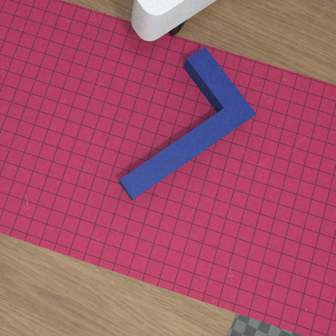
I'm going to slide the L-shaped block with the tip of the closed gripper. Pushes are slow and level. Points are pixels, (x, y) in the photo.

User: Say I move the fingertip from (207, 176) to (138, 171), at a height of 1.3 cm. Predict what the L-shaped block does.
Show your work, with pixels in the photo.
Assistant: In the photo, it goes mostly left.
The center of mass is at (194, 128).
The push's line passes below the center of mass.
Pushing left, below the center of mass, turns it clockwise.
Answer: It slides, and turns clockwise by about 15° (seen from above).
